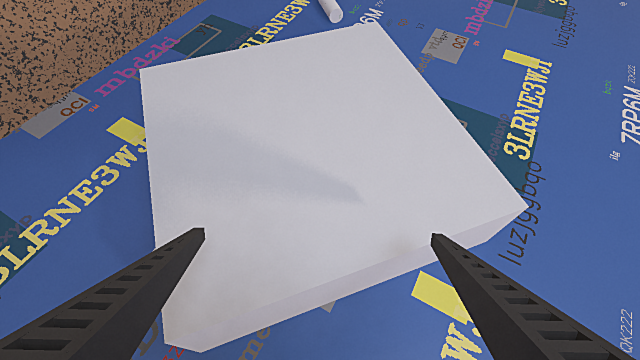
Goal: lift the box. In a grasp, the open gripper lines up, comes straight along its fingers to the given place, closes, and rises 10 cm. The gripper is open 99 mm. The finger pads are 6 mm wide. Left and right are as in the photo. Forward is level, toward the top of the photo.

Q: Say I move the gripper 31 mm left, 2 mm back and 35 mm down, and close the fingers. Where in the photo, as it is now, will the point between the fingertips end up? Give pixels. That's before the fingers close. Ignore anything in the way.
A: (257, 265)

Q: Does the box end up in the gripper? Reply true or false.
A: false

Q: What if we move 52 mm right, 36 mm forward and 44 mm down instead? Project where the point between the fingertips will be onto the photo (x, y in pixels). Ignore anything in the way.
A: (401, 209)

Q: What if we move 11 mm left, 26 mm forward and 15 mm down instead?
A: (295, 201)
